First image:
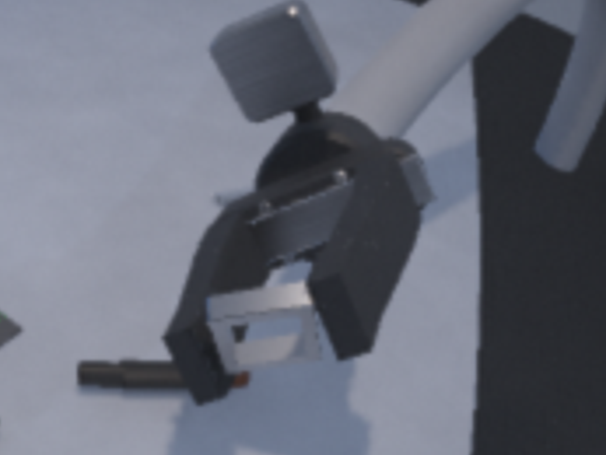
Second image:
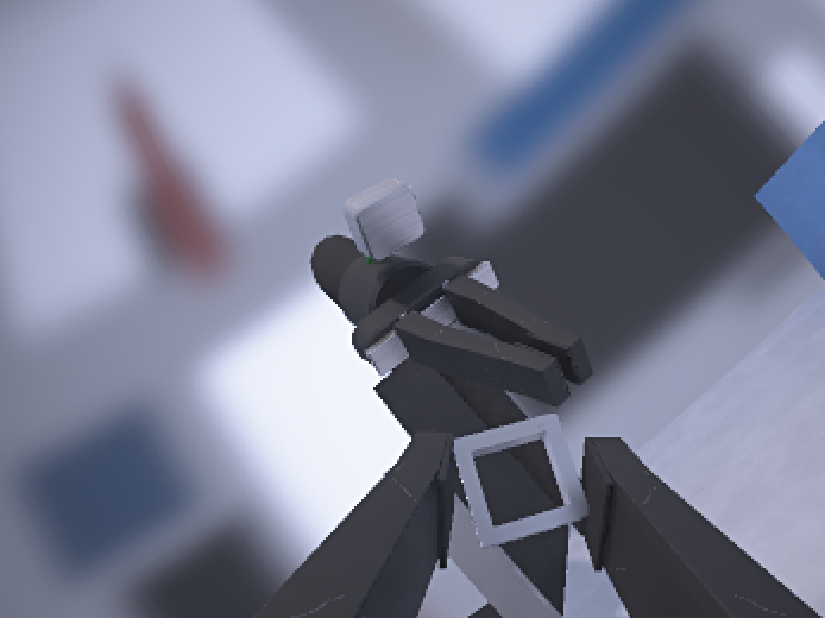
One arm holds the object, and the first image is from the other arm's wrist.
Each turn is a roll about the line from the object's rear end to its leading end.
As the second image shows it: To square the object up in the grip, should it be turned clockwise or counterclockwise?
Clockwise
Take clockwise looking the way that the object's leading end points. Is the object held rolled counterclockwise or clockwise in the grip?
Counterclockwise
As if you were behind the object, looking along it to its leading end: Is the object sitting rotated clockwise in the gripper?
No
